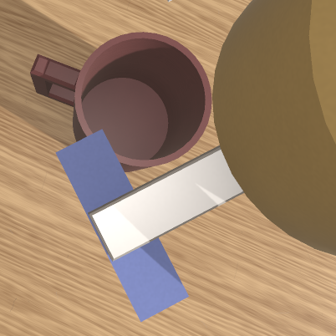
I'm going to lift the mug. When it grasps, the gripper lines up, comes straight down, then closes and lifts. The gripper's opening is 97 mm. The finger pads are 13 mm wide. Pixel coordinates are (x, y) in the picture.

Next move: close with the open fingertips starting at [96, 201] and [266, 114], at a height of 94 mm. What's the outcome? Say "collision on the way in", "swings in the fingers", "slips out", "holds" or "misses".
misses
